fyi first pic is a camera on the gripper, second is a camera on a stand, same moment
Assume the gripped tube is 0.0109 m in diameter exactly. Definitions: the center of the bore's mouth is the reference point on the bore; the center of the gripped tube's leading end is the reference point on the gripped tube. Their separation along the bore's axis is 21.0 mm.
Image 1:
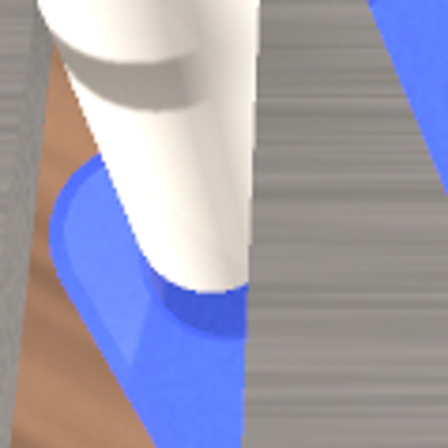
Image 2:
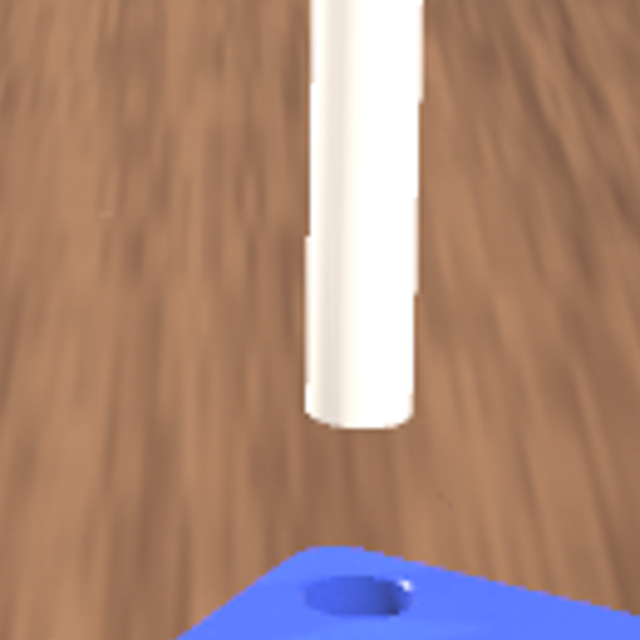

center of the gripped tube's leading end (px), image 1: (211, 213)
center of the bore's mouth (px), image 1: (224, 254)
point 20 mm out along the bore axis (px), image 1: (214, 211)
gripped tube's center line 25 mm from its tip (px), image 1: (194, 149)
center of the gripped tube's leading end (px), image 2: (358, 409)
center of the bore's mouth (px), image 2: (357, 593)
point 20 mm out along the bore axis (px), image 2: (361, 418)
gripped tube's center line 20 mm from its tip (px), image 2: (362, 228)
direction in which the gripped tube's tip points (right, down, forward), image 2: [0.03, 0.96, 0.28]
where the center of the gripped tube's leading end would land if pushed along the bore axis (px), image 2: (354, 593)
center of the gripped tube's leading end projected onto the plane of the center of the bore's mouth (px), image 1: (222, 258)
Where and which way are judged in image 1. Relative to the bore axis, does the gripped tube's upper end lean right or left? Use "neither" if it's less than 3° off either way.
neither
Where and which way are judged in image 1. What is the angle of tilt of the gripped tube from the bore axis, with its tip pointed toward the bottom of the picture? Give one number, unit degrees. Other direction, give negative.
0
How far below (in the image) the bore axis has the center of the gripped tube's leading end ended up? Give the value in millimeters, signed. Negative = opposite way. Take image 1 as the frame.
0.3
